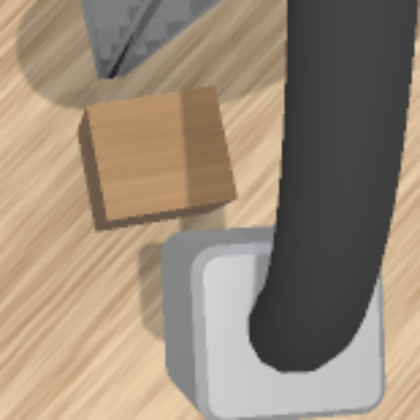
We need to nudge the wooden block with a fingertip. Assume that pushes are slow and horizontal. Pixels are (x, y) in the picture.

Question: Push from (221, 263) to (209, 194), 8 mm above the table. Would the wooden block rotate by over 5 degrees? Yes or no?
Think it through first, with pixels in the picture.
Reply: In the picture, it goes mostly up.
The center of mass is at (151, 162). Projected to the push's height, it's at (146, 167).
The push's line passes right of the center of mass.
Pushing up, right of the center of mass, turns it counterclockwise.
Answer: Yes
